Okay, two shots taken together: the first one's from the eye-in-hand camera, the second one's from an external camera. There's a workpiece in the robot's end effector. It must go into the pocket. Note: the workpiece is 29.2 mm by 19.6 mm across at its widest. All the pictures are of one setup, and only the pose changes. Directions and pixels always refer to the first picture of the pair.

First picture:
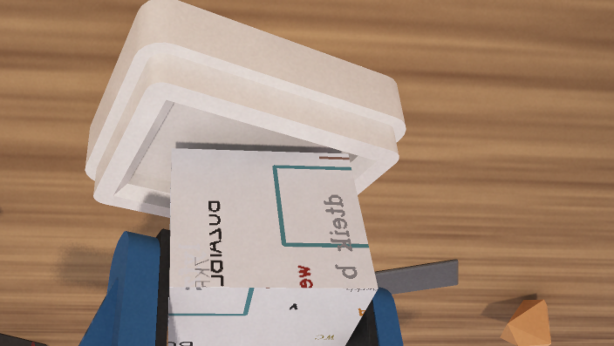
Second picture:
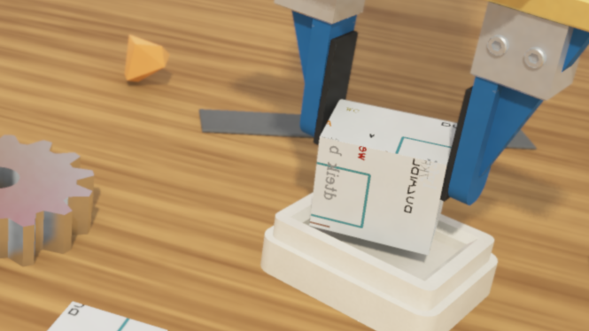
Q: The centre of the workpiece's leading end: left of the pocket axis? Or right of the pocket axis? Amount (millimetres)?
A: Right, 2.3 mm
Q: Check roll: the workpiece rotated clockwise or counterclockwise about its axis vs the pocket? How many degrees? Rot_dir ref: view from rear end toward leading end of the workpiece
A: Counterclockwise, 19.7°
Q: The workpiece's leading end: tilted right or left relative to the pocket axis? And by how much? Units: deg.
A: Left, 1.8°
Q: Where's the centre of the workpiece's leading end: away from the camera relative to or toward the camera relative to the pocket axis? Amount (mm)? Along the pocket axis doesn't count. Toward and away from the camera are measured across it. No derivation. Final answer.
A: Away, 1.2 mm
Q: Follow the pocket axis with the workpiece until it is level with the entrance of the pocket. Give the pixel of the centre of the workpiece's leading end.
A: (253, 182)
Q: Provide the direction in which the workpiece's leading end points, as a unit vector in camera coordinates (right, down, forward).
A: [-0.05, -0.81, 0.58]

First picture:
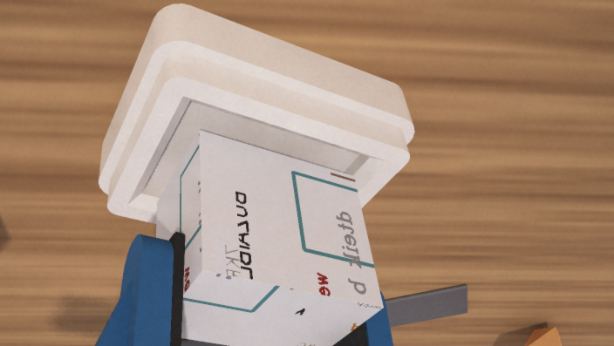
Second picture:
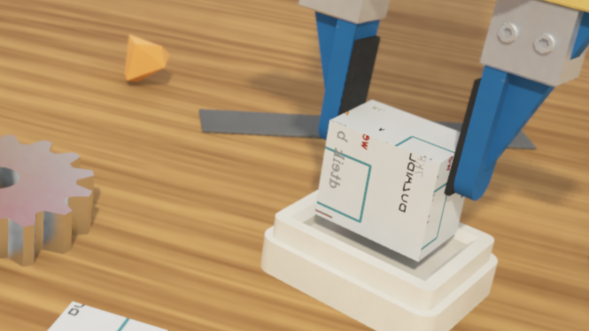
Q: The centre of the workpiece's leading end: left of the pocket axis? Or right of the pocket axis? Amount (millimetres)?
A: 0.0 mm
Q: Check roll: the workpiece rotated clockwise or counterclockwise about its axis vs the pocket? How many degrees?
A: 0.0°
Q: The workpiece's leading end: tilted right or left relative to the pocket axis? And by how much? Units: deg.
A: 0.0°
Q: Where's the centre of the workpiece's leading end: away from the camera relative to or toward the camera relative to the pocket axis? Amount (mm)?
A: 0.0 mm
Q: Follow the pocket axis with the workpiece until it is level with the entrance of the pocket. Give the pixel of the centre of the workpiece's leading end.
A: (253, 184)
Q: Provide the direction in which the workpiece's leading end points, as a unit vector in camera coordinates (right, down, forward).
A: [-0.05, -0.81, 0.58]
